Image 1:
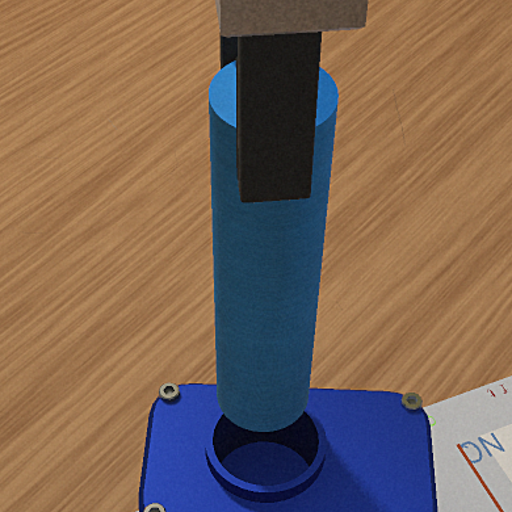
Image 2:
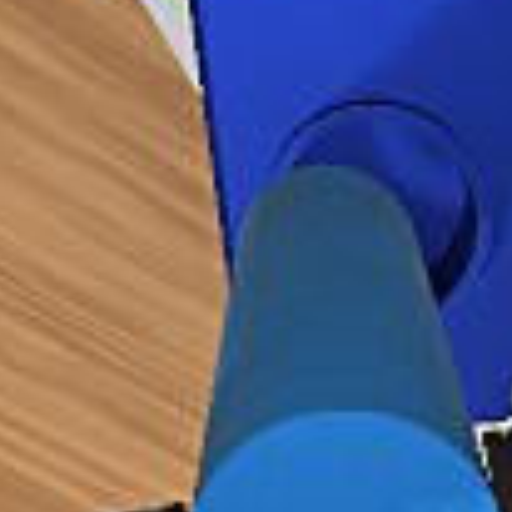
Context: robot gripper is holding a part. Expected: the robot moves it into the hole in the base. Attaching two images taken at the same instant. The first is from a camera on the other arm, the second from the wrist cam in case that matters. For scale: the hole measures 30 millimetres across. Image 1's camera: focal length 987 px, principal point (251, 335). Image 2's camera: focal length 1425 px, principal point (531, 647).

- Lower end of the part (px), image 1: (262, 393)
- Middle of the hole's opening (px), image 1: (265, 439)
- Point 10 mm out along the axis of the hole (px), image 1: (266, 419)
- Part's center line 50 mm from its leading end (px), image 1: (267, 272)
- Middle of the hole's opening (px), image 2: (377, 226)
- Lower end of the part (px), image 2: (328, 258)
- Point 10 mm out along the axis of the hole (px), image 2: (379, 241)
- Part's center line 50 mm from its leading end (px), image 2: (335, 364)
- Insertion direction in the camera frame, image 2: [-0.12, -0.48, 0.87]
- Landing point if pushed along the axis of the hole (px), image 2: (328, 238)
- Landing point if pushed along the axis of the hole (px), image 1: (261, 417)
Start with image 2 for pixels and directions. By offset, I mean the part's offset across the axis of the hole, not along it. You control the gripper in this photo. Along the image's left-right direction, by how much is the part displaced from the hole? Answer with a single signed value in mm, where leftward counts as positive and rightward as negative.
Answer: +7 mm
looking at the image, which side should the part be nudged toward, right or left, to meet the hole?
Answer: right
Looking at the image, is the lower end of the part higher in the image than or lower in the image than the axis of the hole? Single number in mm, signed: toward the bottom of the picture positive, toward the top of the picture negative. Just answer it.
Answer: 2
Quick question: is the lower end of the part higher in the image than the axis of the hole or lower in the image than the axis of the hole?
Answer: Lower
